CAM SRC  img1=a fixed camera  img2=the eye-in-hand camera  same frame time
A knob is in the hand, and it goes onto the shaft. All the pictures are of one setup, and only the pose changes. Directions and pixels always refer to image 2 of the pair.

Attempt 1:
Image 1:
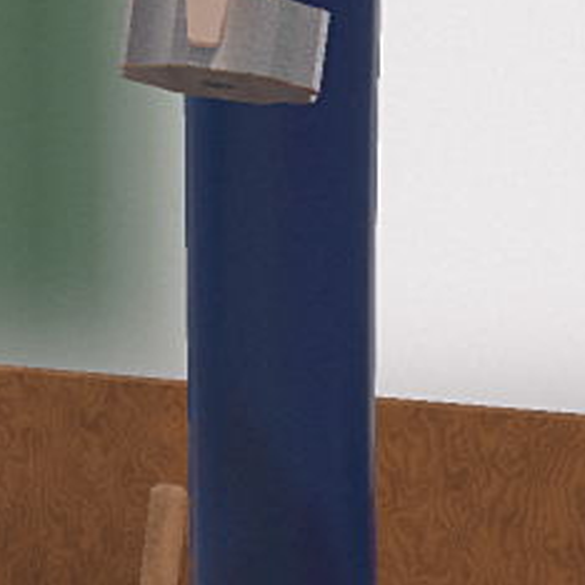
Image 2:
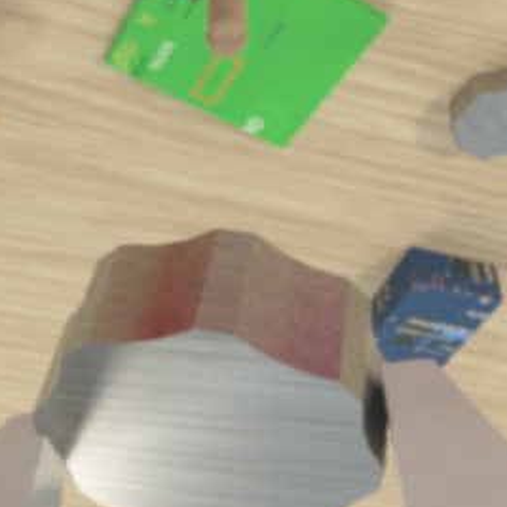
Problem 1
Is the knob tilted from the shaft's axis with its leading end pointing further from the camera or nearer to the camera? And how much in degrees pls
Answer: Nearer, 2°
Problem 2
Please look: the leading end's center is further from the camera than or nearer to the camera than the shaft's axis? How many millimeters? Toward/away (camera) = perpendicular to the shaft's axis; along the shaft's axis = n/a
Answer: 0 mm
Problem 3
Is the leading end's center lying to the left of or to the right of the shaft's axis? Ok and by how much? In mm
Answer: 0 mm
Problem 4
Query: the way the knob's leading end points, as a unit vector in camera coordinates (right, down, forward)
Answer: [0.17, -0.77, 0.62]

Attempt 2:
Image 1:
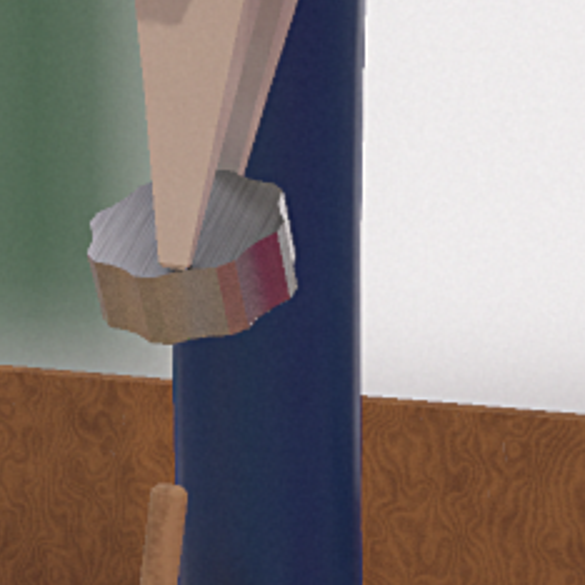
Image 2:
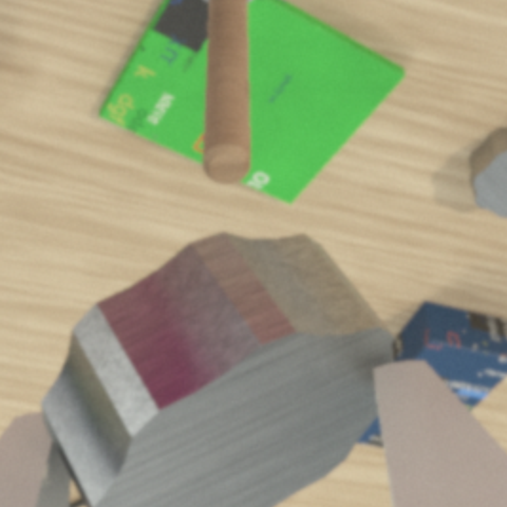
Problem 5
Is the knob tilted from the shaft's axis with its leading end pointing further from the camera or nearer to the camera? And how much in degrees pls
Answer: Nearer, 8°
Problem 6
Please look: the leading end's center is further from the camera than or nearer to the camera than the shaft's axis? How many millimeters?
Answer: 0 mm
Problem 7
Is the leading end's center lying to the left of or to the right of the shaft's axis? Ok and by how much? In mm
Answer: Left, 3 mm
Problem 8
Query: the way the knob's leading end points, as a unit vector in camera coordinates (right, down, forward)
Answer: [-0.46, -0.74, 0.49]

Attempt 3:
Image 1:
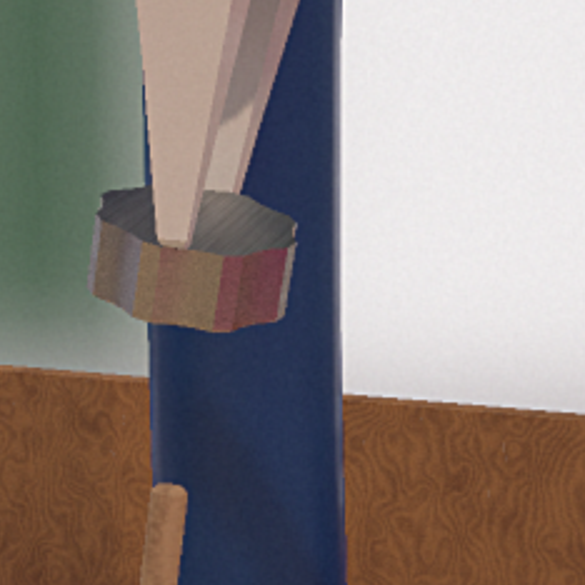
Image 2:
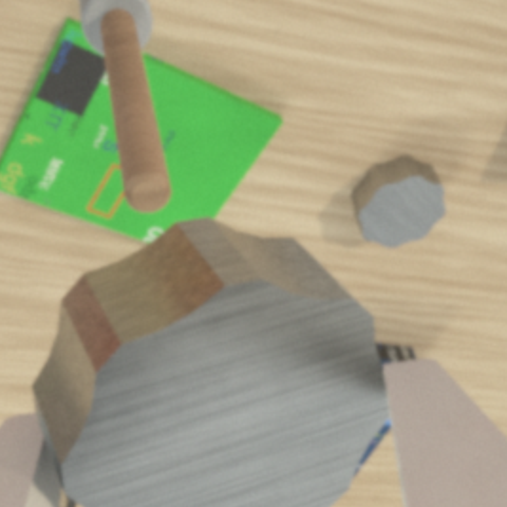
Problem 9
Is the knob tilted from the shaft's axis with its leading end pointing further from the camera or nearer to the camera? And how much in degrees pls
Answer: Further, 5°
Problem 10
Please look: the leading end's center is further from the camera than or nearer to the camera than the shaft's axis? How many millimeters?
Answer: Further, 1 mm
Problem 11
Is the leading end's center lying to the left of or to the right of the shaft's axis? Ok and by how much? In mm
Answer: Right, 1 mm
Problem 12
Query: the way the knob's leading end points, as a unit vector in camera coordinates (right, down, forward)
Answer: [-0.35, -0.57, 0.75]

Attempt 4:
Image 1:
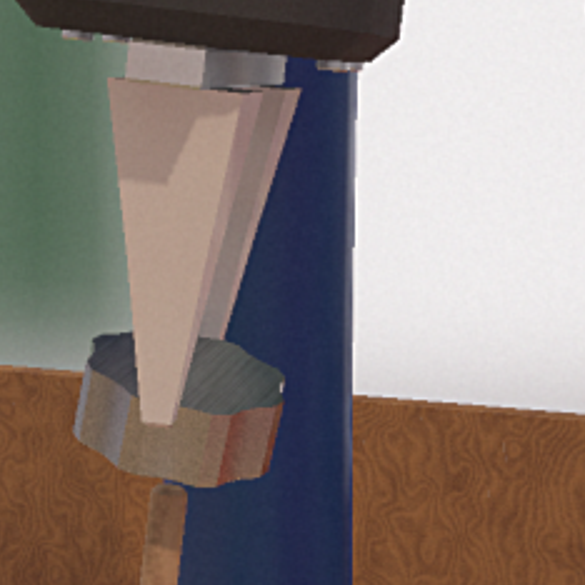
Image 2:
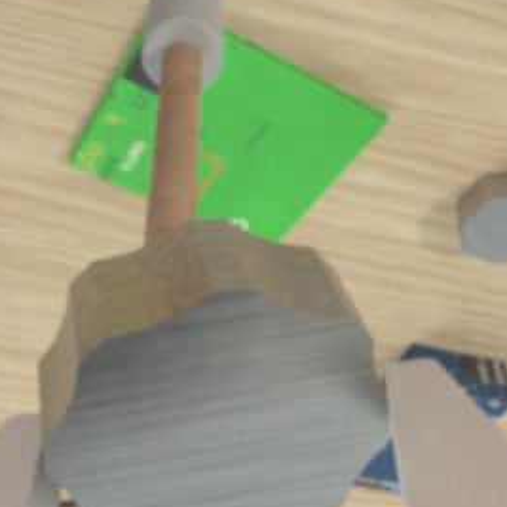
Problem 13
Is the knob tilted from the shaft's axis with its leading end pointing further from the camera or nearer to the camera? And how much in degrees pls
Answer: Further, 10°
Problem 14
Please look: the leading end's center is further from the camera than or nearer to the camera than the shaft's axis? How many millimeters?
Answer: Nearer, 1 mm
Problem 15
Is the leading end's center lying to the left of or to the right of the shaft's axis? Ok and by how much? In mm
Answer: Right, 4 mm
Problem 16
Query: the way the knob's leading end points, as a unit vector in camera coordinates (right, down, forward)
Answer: [-0.18, -0.62, 0.76]

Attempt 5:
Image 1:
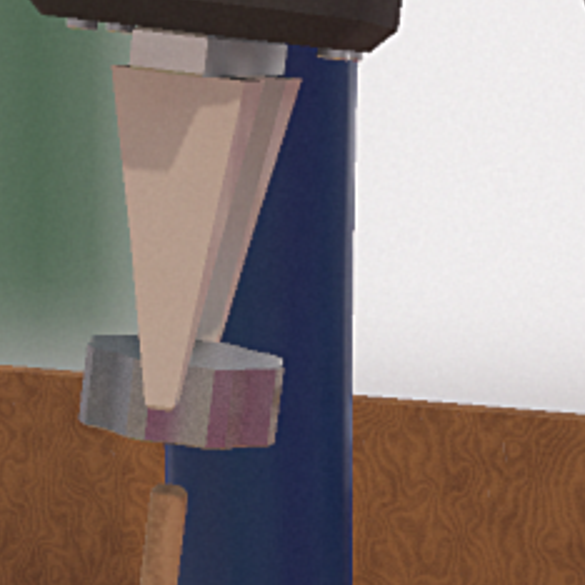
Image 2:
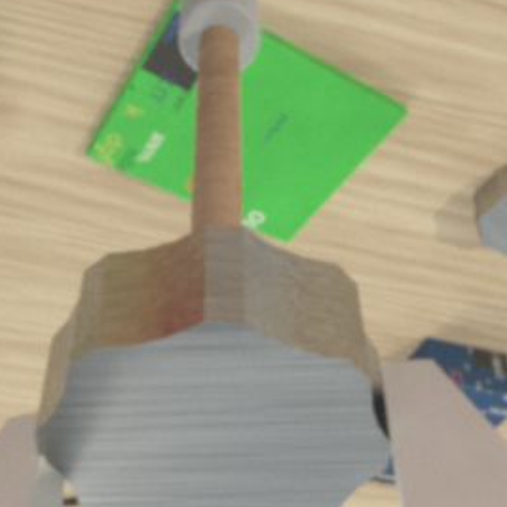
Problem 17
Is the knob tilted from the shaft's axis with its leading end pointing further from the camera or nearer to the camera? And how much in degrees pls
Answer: 0°
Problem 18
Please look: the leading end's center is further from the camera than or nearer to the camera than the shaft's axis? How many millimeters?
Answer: 0 mm
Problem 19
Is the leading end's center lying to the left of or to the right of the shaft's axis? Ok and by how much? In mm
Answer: 0 mm
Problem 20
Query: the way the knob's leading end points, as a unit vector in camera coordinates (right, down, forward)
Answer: [0.02, -0.75, 0.67]

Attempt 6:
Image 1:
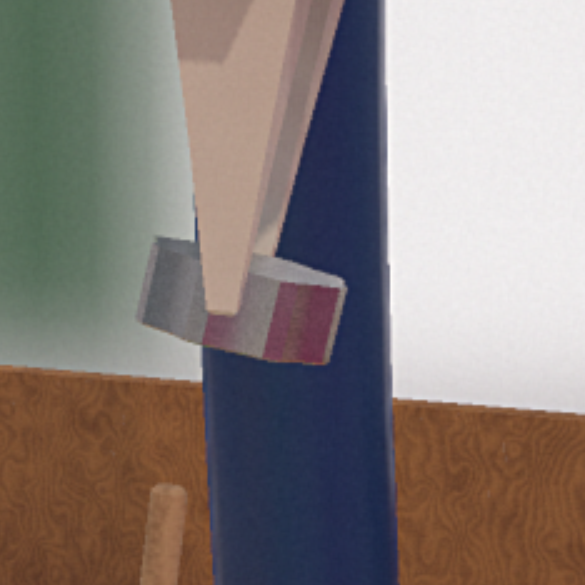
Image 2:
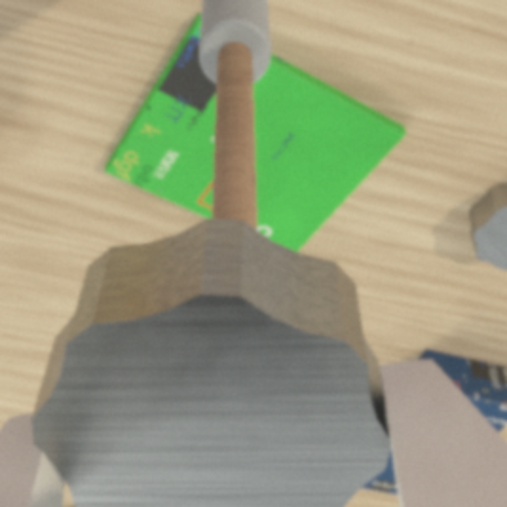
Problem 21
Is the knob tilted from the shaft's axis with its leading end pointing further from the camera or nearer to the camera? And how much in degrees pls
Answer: Further, 6°
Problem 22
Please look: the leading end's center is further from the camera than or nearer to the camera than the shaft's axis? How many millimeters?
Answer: Nearer, 7 mm
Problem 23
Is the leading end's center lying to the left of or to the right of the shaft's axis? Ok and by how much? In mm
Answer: Left, 2 mm
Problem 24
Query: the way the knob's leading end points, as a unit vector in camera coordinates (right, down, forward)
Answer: [0.05, -0.64, 0.76]
